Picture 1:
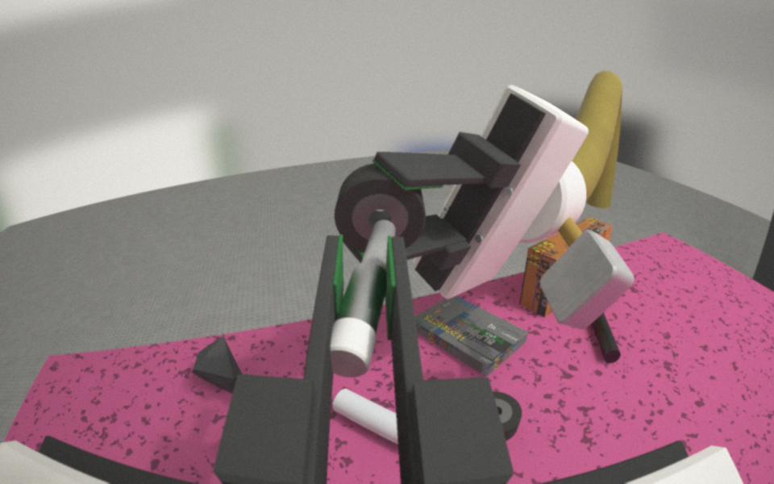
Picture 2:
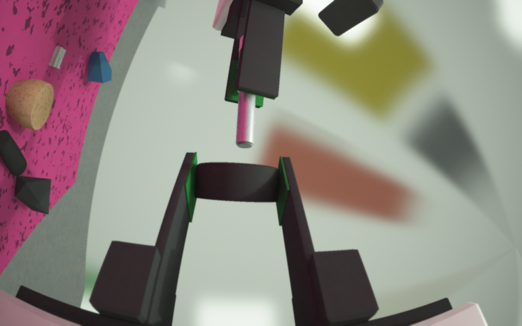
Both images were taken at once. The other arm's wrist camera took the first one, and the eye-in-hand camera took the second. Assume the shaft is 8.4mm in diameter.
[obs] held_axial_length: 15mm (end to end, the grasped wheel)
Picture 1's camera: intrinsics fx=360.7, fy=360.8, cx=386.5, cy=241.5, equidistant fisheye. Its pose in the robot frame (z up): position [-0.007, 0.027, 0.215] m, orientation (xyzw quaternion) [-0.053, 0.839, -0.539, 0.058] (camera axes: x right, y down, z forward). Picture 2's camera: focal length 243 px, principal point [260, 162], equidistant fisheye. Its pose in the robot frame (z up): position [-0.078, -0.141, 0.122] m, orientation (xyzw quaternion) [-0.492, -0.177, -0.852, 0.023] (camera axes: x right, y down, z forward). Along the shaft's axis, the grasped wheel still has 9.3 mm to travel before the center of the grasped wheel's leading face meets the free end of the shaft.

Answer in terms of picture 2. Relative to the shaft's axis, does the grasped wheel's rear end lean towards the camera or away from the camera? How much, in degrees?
away, 9 degrees
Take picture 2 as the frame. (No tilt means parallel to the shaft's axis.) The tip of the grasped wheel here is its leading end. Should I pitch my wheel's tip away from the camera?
Yes.
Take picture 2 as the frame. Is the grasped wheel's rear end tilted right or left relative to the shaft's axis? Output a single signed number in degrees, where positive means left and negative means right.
1
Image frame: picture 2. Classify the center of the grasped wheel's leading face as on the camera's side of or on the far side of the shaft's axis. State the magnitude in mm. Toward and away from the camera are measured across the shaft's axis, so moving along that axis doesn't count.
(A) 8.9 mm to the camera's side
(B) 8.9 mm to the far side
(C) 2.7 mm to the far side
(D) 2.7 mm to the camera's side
C
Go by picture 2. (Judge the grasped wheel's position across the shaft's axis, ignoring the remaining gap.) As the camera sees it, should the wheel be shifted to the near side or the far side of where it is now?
the near side
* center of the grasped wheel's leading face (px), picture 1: [379, 219]
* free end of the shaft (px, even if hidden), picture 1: [384, 228]
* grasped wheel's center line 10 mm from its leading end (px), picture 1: [380, 207]
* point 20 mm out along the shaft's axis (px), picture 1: [391, 205]
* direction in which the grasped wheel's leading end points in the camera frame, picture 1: [0.00, 0.57, -0.82]
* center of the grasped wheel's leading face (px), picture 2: [237, 167]
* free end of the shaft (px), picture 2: [244, 146]
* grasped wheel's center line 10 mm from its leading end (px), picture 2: [236, 189]
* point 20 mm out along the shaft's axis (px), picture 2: [242, 189]
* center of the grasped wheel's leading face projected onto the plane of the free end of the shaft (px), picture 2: [238, 147]
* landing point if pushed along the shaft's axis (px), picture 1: [375, 231]
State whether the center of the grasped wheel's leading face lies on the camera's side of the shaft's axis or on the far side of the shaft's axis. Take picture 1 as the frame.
far side
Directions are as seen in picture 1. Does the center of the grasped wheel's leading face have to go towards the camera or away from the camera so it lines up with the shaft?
towards
